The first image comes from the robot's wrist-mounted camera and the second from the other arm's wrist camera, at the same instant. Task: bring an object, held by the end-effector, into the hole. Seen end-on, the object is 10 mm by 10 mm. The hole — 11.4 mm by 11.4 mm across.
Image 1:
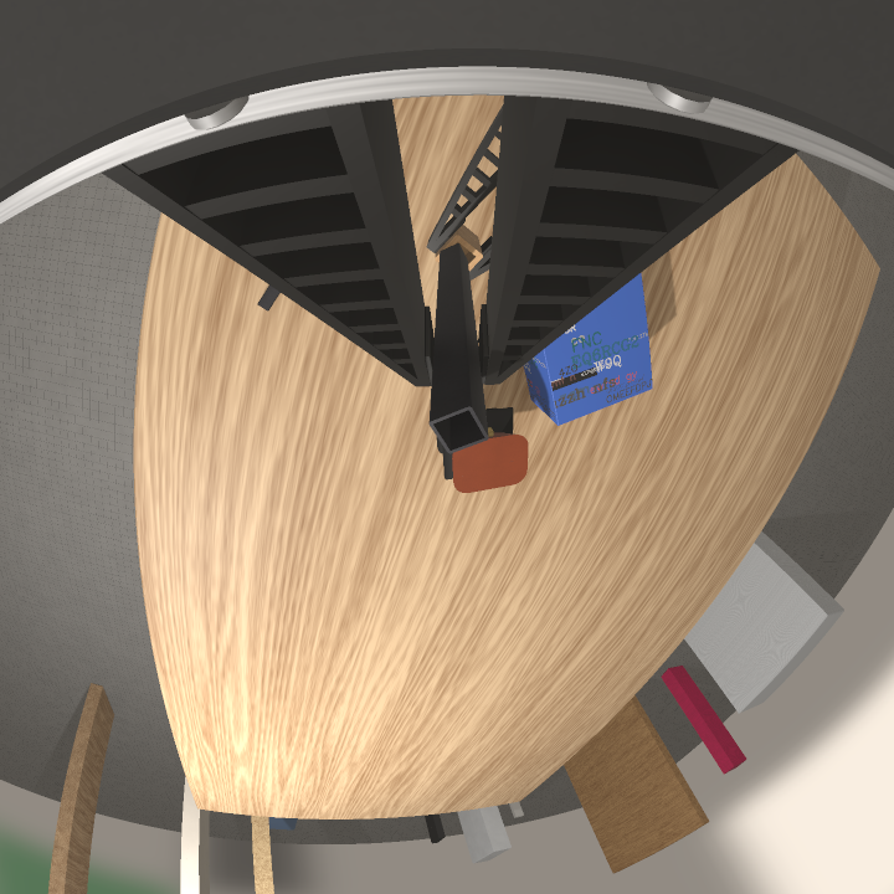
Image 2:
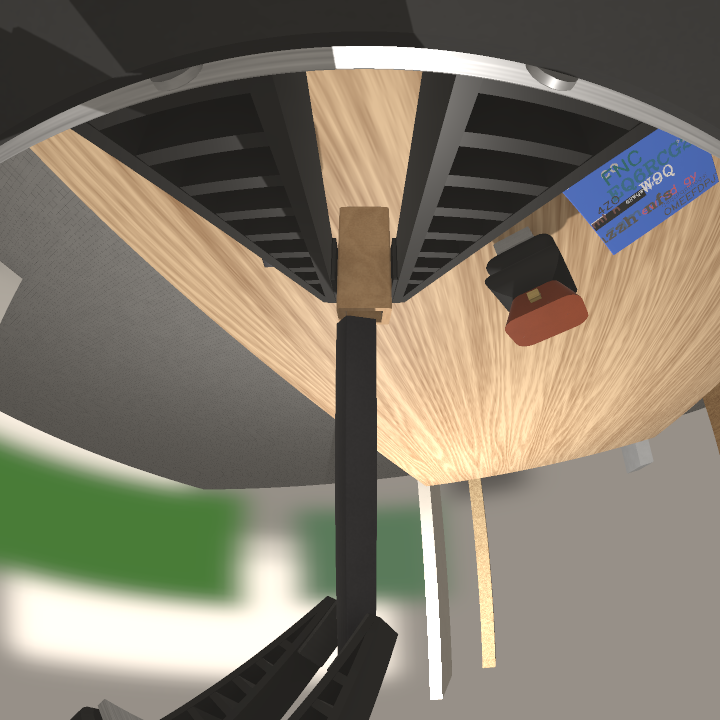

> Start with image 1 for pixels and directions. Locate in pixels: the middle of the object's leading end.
(453, 256)

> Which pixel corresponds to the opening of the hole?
(458, 257)

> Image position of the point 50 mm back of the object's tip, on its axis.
(455, 293)

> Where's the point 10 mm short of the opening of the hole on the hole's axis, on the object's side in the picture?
(459, 263)

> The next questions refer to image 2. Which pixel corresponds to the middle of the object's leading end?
(356, 321)

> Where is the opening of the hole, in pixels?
(364, 316)

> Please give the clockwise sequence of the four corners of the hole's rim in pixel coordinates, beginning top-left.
(345, 311), (383, 311), (381, 322), (347, 322)

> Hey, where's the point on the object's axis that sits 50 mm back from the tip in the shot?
(355, 483)

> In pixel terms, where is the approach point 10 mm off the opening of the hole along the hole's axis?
(364, 347)

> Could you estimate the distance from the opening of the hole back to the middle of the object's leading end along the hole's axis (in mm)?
1.4 mm

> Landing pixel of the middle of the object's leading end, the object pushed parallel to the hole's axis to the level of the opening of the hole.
(356, 317)

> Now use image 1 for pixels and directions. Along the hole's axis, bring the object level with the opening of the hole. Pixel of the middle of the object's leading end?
(453, 255)

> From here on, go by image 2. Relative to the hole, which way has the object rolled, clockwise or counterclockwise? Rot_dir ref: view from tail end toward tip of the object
clockwise

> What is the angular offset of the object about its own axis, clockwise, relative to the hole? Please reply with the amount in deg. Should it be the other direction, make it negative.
23

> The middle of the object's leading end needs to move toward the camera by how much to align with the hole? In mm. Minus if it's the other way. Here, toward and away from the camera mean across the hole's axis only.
0.7

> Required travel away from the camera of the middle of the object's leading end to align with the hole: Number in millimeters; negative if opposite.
-0.7

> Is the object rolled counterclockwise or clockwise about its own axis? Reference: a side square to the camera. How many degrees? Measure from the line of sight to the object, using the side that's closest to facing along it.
clockwise, 22°

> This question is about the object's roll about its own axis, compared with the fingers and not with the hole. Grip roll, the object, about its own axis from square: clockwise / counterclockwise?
counterclockwise

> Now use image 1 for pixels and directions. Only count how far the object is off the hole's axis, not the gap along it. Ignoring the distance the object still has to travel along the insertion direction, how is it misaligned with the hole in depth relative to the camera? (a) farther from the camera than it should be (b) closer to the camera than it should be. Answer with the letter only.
b

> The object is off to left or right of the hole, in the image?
Left

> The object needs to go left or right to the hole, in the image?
Right
